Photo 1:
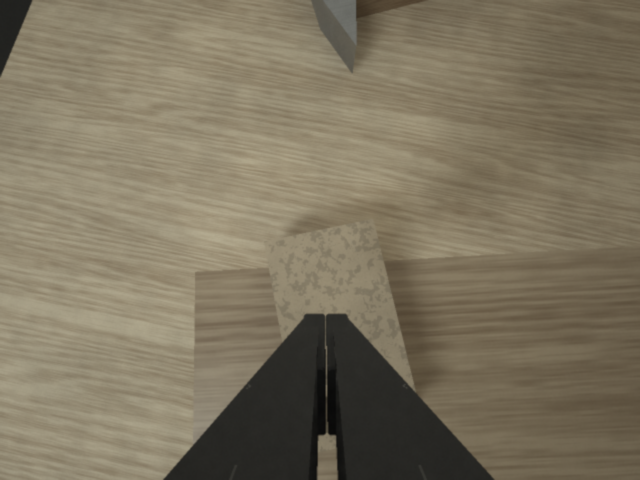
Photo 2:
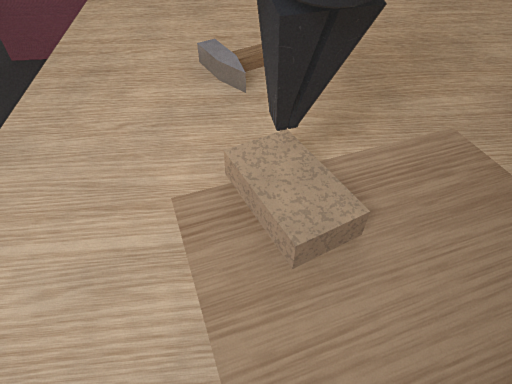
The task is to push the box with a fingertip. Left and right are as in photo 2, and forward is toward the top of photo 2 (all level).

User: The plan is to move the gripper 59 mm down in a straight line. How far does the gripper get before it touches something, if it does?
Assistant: About 53 mm
